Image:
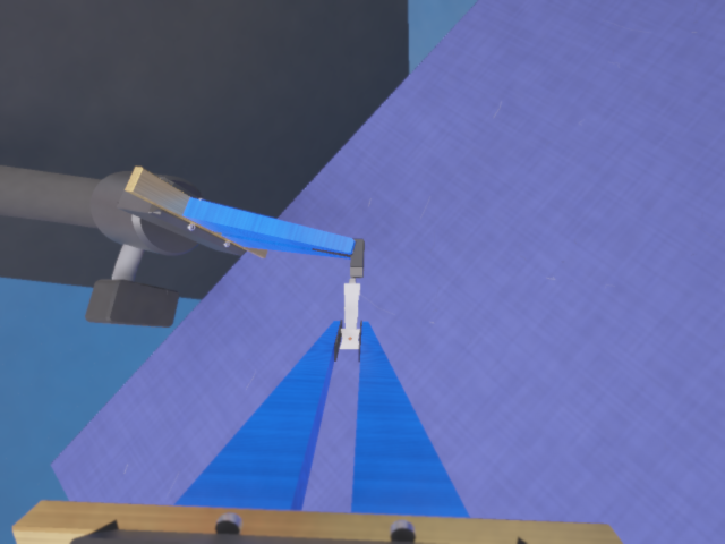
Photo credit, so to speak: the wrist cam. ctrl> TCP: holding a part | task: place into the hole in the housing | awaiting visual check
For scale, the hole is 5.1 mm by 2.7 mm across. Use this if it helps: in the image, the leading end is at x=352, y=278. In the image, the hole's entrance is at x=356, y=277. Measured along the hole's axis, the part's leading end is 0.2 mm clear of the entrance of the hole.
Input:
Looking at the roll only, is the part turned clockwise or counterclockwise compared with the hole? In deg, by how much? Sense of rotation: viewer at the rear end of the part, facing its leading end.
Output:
Unclear from this view: probably between 61 deg clockwise and 11 deg counterclockwise. I'd look again from closer, or from another side.
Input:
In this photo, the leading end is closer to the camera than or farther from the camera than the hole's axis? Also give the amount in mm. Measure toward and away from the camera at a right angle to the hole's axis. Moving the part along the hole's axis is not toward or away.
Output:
Hard to tell from this view: somewhere between 7 mm closer and 7 mm farther. I'd look again from closer, or from another side.
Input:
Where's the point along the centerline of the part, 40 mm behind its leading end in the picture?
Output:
x=350, y=345
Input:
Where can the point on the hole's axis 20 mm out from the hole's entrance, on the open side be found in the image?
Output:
x=355, y=310
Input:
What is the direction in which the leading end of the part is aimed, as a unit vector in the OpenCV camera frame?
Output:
[0.02, -0.96, 0.27]
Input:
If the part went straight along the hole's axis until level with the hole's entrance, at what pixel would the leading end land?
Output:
x=352, y=278
